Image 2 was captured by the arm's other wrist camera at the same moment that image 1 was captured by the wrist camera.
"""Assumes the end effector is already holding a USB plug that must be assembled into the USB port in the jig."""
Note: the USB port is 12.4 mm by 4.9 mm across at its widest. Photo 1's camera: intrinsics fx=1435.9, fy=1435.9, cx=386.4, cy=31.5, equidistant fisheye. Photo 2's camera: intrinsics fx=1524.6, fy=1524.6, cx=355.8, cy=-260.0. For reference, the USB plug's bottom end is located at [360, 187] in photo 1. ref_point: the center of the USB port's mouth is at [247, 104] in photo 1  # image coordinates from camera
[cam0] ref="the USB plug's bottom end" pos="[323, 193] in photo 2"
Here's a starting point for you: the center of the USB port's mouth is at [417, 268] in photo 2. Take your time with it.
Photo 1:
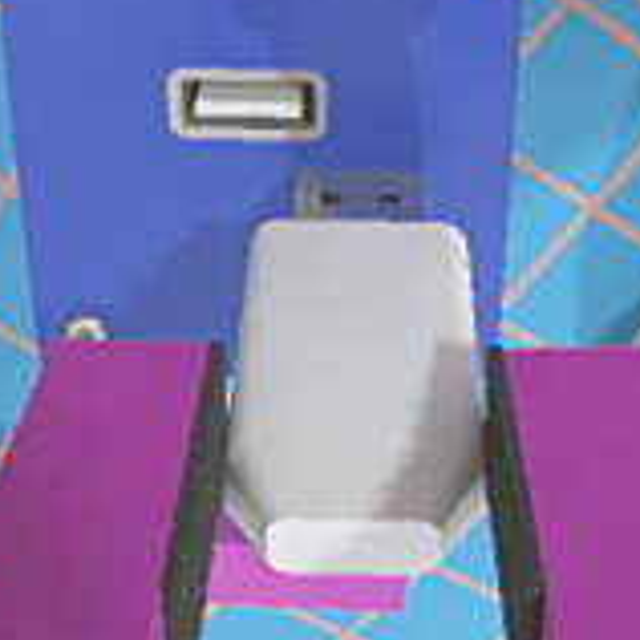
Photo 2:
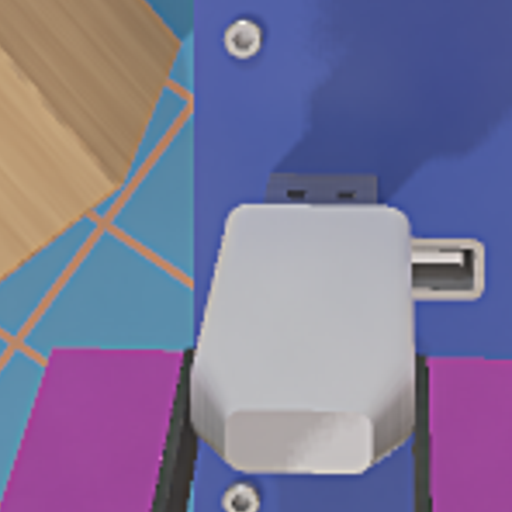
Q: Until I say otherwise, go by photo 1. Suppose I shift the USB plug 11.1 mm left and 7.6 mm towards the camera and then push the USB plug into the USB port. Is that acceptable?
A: Yes. It's already straight, so go ahead.
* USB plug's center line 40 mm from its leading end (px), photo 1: [354, 476]
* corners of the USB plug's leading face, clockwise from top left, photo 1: [296, 166], [425, 168], [423, 209], [297, 206]
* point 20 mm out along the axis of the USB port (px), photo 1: [228, 216]
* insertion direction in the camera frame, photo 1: [-0.01, -0.40, 0.92]
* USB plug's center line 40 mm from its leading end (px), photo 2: [303, 391]
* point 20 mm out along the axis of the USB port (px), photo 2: [420, 367]
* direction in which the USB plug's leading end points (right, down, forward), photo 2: [0.02, -0.12, 0.99]
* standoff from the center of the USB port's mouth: 0.2 mm
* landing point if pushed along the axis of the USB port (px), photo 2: [323, 192]
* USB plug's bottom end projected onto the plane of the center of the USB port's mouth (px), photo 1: [360, 186]
